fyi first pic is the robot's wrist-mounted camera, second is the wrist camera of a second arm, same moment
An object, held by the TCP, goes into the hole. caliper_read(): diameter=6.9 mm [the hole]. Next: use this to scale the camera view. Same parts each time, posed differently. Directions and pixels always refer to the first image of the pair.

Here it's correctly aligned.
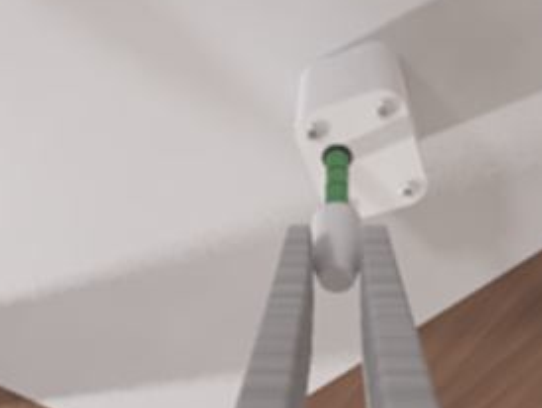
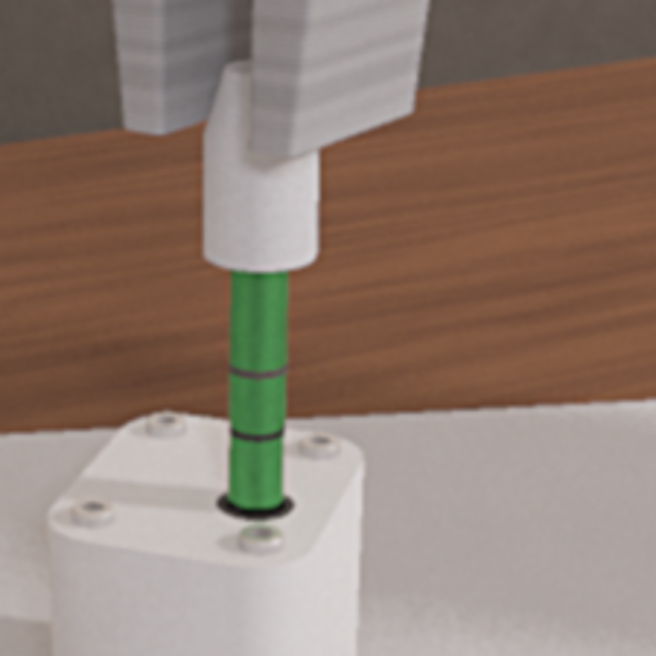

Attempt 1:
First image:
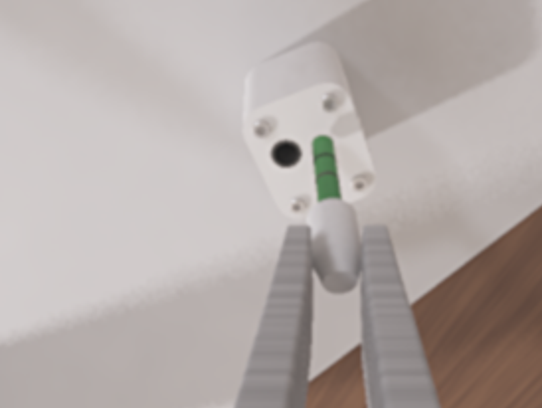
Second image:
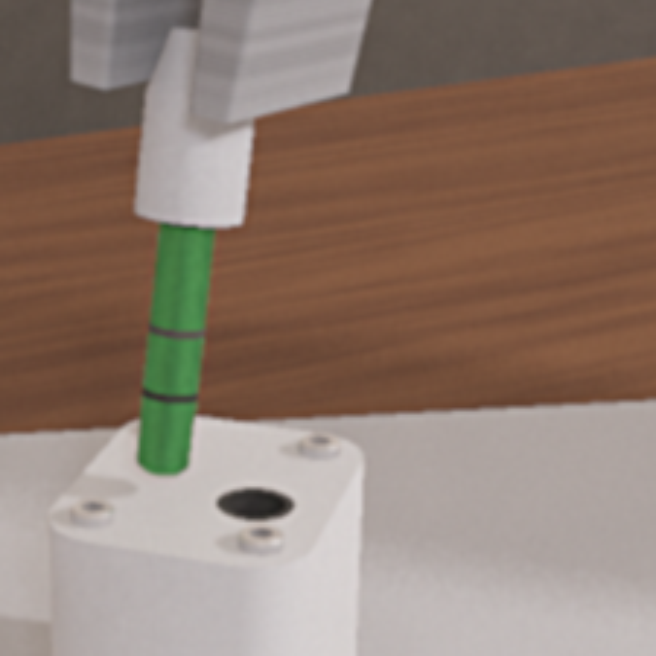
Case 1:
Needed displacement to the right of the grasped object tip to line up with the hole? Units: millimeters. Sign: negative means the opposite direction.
-10.3

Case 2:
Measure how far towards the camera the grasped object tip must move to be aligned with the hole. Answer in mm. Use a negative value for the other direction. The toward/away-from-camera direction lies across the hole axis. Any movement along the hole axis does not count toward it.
-3.8

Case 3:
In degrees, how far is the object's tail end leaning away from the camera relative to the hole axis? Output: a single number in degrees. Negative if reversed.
10

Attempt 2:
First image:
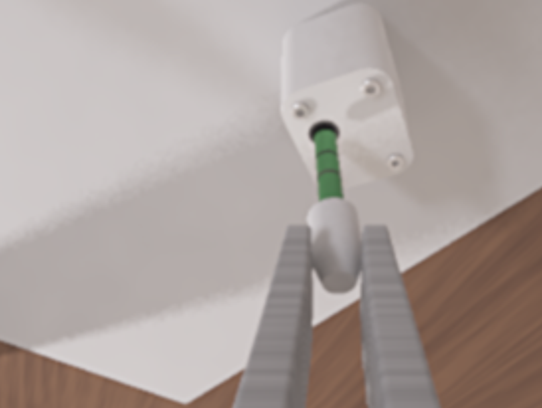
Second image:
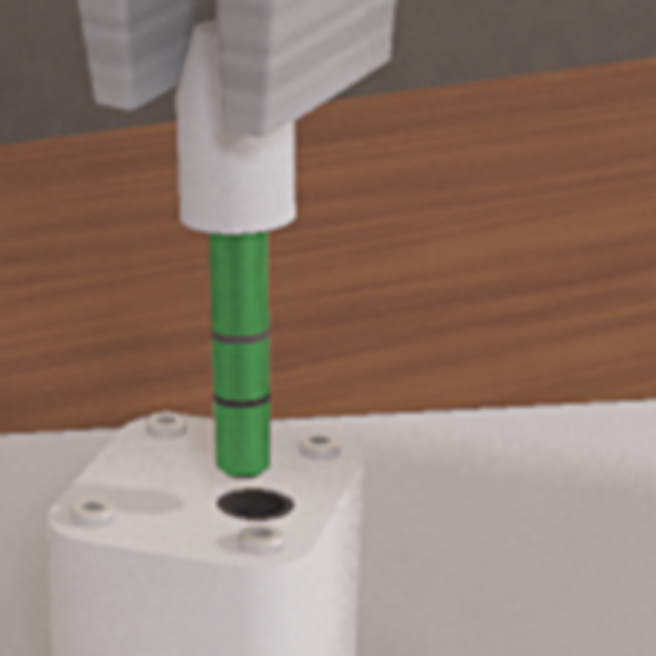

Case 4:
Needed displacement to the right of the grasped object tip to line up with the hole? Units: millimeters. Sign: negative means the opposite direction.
-0.2

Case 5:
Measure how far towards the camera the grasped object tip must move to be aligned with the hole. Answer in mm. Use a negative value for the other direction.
-2.2

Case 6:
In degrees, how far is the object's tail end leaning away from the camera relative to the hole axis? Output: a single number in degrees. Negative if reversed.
-1

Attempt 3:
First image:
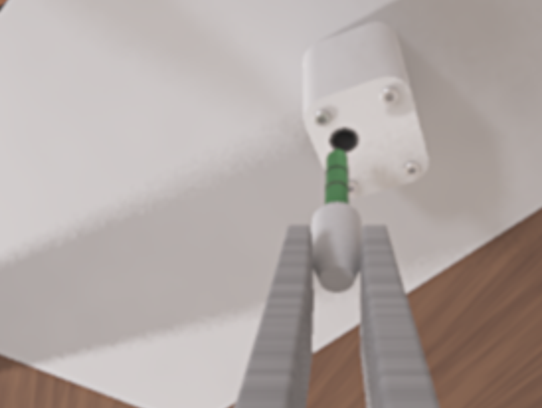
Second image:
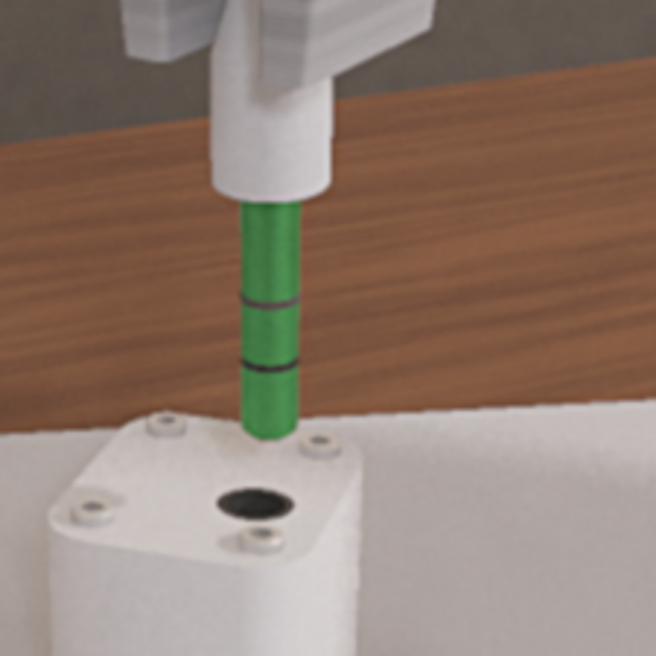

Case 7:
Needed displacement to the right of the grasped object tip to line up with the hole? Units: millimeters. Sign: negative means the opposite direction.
2.4

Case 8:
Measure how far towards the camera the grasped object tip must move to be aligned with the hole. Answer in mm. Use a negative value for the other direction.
-1.5

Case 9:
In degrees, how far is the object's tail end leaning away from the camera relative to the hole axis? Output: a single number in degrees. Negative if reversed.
-5
